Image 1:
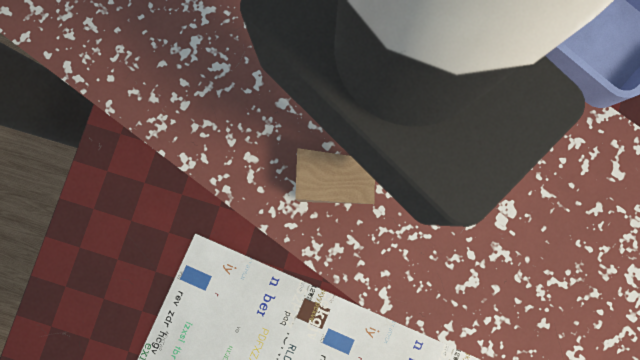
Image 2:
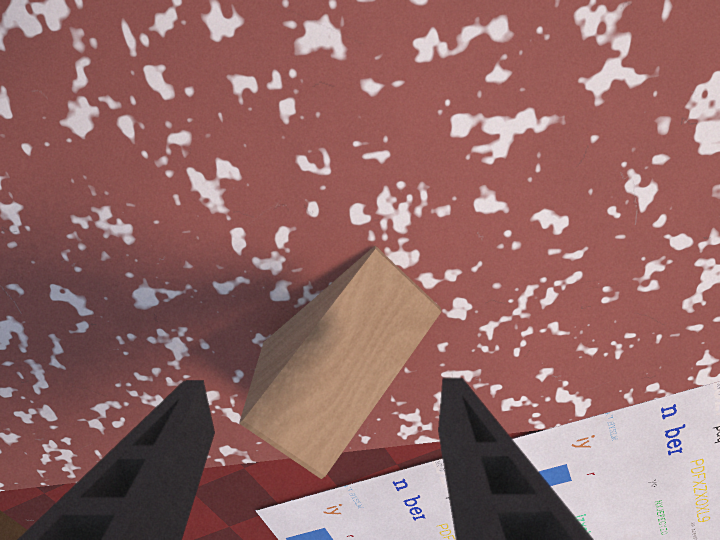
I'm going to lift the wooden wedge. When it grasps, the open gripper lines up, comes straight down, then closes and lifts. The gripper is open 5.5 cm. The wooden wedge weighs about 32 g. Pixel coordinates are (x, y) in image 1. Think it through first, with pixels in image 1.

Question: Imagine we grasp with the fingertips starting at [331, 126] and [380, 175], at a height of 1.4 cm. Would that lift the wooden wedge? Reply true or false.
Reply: Way in: clear.
The fingers overlap it by 0.5 cm from their tips.
They meet a corner or a slope.
That's too steep for friction to hold.
Answer: false
